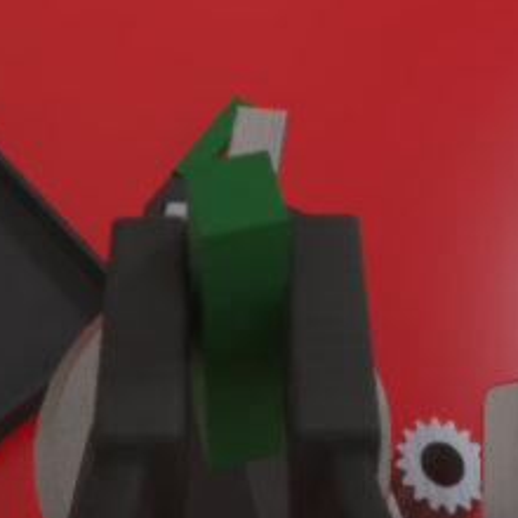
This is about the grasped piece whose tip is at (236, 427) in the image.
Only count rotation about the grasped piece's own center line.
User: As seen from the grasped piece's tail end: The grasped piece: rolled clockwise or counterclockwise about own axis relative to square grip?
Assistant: Counterclockwise
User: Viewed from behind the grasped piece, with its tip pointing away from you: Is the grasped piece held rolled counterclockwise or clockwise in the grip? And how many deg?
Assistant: 12 degrees counterclockwise
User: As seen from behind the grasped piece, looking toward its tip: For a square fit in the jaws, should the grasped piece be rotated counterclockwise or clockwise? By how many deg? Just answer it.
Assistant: 12 degrees clockwise
